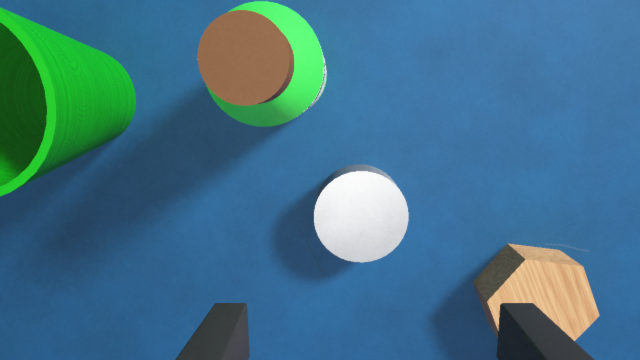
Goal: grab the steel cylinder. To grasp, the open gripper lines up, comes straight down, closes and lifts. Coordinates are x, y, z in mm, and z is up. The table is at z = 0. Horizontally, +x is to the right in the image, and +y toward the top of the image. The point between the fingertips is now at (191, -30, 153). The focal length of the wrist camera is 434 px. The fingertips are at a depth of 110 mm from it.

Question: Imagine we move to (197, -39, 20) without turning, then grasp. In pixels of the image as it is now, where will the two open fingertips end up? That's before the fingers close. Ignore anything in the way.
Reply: (304, 217) and (417, 216)

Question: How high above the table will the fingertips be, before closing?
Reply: 20 mm

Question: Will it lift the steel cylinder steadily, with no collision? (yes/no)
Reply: yes
